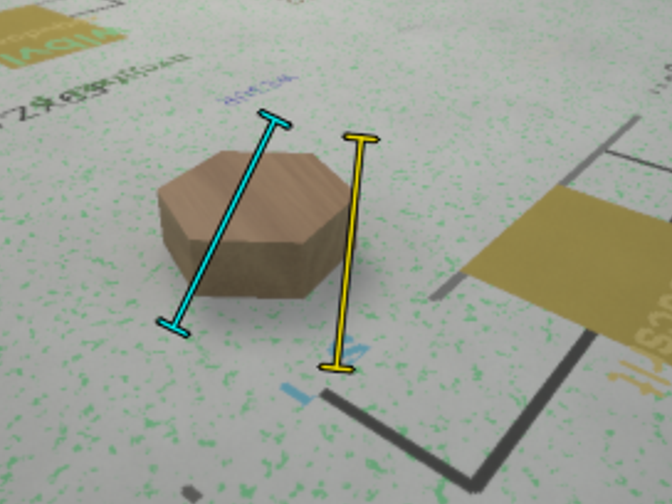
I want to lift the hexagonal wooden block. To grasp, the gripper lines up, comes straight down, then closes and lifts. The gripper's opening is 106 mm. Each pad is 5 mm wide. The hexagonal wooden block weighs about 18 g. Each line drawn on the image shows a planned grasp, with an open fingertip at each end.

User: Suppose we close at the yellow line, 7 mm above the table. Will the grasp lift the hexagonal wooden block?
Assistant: No
